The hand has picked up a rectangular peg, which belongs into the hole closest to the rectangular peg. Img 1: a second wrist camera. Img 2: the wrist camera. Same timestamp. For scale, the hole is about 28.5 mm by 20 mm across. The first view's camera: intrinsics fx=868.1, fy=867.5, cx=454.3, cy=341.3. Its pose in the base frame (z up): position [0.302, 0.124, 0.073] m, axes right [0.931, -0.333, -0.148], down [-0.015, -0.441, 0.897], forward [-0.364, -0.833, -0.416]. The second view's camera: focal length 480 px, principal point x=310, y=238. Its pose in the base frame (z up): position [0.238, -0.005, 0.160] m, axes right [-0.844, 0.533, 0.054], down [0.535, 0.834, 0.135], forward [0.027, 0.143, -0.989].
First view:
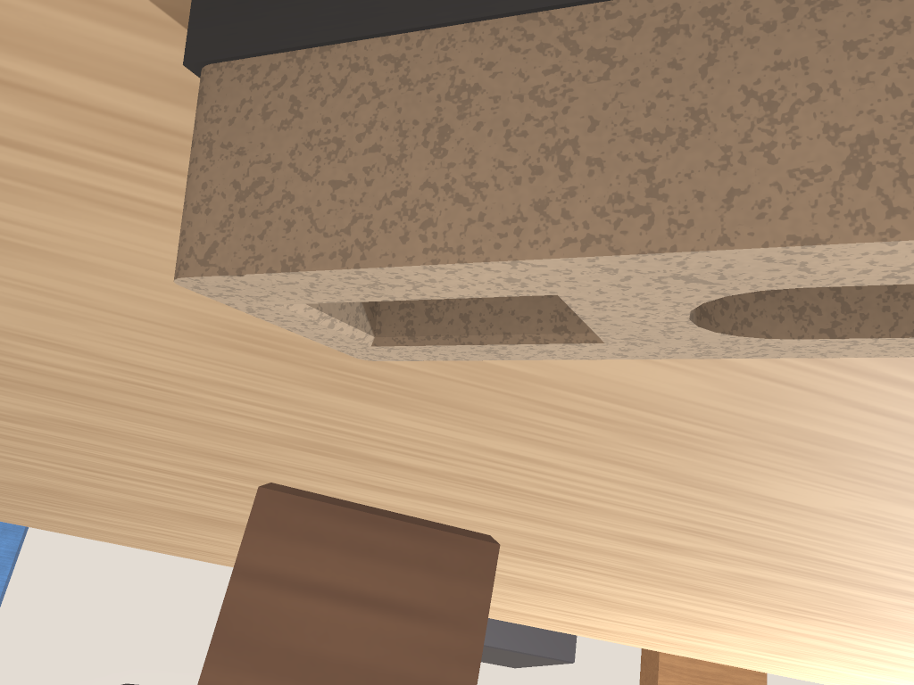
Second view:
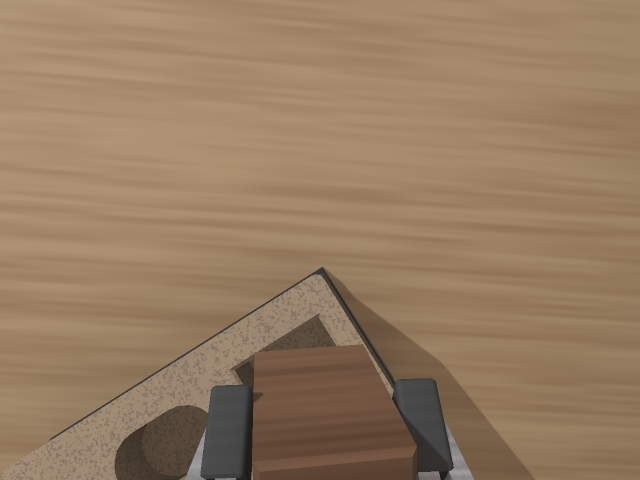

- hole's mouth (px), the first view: x=449, y=324
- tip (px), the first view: x=374, y=526
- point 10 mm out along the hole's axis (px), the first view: x=443, y=414
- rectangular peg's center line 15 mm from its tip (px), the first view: x=340, y=669
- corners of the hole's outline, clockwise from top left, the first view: x=291, y=306, x=549, y=298, x=594, y=341, x=374, y=344
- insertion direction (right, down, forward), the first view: [0.06, -0.98, 0.20]
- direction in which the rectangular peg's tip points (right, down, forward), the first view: [0.19, -0.87, 0.46]
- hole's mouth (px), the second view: x=294, y=375
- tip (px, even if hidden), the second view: x=310, y=379
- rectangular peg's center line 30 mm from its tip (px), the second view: x=328, y=460
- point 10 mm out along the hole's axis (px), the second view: x=290, y=383
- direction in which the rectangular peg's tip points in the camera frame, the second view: [-0.10, -0.18, 0.98]
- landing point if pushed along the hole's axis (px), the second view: x=316, y=361
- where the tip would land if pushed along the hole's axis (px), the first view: x=390, y=326
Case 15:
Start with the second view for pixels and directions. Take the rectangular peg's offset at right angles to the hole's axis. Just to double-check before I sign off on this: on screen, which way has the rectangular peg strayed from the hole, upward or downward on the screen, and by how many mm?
Upward, 4 mm
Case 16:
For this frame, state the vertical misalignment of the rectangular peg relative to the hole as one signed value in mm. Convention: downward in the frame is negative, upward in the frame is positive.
+4 mm
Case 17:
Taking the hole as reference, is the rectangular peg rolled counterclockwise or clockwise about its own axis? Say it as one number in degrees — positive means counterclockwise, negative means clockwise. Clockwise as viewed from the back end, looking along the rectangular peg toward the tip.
-30
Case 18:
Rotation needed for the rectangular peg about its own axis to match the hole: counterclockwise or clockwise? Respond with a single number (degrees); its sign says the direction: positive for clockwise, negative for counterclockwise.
-30
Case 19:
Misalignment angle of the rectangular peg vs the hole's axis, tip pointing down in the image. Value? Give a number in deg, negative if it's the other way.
-15
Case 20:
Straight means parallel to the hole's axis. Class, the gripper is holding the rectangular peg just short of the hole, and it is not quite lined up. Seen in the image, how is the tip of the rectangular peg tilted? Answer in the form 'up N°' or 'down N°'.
up 15°
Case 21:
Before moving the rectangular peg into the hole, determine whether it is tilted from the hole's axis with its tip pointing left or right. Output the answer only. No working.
left
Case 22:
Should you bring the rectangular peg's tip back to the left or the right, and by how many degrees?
The right, 10°
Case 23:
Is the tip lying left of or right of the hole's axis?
right
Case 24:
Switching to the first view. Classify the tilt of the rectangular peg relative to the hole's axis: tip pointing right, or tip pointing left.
right
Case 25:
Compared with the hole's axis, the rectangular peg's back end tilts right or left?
left
